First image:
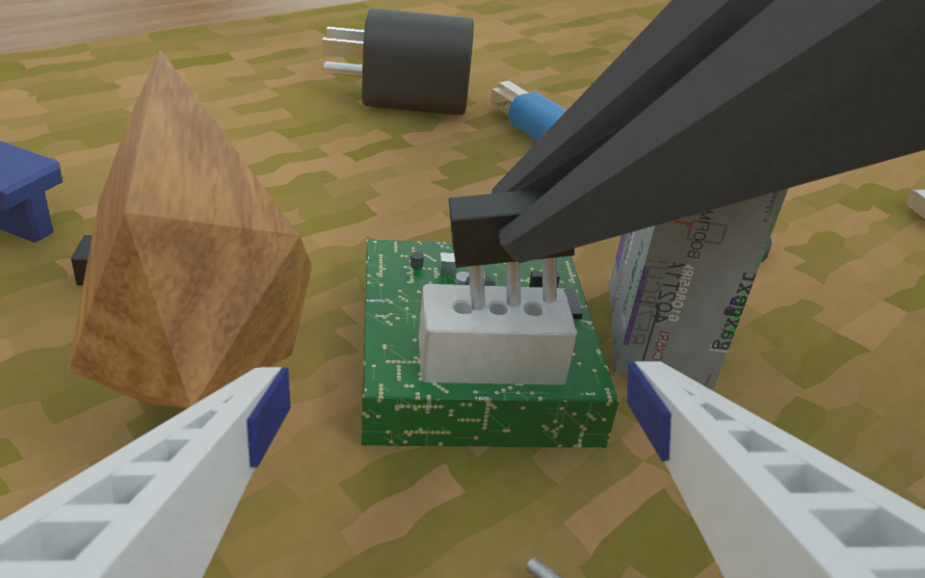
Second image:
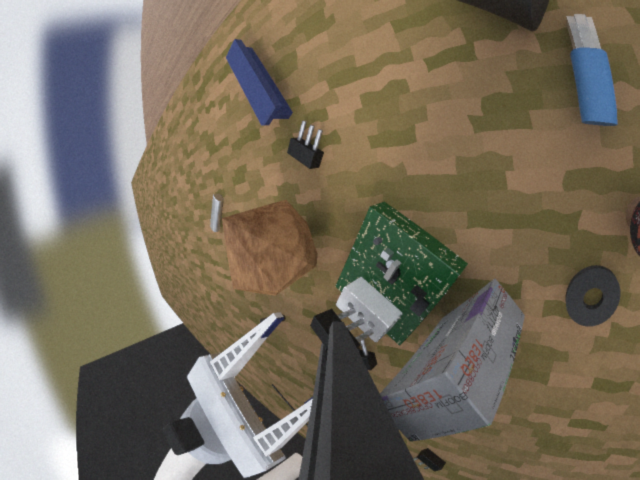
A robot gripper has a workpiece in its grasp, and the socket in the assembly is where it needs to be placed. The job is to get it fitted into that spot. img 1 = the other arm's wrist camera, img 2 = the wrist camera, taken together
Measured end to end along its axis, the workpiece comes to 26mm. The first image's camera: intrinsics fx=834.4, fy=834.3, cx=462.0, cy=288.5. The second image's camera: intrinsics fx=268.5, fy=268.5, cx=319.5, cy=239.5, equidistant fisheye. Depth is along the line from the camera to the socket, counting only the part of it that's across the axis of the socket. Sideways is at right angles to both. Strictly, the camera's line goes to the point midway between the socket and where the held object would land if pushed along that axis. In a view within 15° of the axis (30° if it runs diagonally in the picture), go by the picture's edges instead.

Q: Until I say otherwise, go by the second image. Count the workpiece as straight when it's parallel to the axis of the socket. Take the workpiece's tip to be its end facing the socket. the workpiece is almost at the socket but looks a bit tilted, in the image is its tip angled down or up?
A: its tip is angled down.
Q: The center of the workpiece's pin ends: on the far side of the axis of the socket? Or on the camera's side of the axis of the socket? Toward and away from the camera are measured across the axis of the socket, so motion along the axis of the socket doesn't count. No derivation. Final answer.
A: Camera's side
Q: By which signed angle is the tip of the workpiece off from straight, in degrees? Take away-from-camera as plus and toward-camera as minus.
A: -2.1°
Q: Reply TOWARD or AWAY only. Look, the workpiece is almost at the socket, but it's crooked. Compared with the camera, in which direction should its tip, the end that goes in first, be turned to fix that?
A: AWAY
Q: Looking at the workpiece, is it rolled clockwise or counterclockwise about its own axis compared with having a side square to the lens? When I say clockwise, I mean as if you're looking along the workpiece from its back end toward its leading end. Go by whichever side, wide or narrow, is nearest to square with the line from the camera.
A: Counterclockwise
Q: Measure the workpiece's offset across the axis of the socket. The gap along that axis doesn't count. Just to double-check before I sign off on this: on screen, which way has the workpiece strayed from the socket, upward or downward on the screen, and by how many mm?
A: Downward, 3 mm
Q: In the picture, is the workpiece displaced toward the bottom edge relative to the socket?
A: Yes
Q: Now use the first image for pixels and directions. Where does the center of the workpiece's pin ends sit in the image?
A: (514, 302)
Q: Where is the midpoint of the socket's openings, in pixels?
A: (498, 307)
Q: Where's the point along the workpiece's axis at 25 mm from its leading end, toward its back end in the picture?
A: (510, 206)
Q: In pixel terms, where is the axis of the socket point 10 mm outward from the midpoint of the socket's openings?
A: (504, 271)
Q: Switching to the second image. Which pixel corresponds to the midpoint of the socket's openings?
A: (360, 315)
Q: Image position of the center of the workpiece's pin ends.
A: (362, 321)
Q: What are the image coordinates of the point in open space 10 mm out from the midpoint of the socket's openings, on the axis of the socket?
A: (348, 324)
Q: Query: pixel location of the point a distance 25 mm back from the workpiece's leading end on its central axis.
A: (326, 338)
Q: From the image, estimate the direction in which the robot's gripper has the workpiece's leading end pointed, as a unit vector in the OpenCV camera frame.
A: [0.80, -0.19, 0.57]
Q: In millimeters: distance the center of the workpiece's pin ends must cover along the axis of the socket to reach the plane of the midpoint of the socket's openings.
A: 2 mm
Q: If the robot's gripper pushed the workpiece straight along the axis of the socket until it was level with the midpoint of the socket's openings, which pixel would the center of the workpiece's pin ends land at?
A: (364, 319)
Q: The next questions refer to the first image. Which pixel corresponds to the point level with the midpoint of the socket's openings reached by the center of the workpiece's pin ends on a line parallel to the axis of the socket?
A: (513, 308)
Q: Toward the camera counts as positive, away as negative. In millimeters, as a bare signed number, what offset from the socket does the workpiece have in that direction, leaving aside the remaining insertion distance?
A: -1
